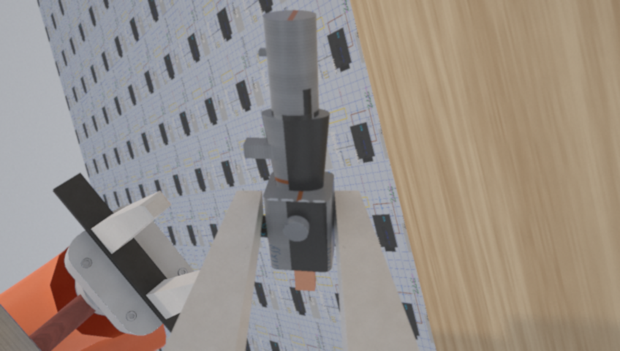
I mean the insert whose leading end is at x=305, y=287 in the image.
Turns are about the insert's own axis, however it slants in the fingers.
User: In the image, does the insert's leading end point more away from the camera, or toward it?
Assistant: Away
